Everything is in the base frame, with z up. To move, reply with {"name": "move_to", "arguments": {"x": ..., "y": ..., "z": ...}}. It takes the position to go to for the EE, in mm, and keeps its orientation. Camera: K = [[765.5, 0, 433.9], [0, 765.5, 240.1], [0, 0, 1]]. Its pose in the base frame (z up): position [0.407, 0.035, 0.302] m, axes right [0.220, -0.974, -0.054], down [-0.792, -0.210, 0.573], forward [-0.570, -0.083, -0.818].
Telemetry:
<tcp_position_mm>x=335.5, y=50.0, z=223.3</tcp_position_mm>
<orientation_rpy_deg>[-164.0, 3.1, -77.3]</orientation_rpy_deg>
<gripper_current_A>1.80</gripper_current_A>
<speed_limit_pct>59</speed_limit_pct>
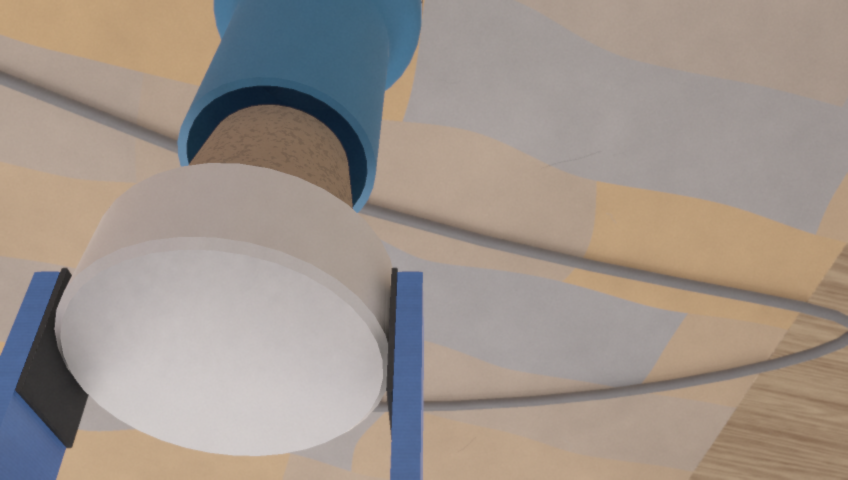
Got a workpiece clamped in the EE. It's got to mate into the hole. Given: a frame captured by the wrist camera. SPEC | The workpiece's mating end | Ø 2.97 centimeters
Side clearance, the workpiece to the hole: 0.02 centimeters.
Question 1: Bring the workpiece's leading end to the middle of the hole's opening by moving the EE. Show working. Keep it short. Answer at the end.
Now at x=335.5, y=50.0, z=223.3
Move by x=0.0, y=0.1, z=-0.2
x: 335.5 + 0.0 = 335.5
y: 50.0 + 0.1 = 50.1
z: 223.3 - 0.2 = 223.1
Answer: {"name": "move_to", "arguments": {"x": 335.5, "y": 50.1, "z": 223.1}}
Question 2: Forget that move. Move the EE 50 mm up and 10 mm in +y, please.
{"name": "move_to", "arguments": {"x": 335.5, "y": 60.0, "z": 273.3}}
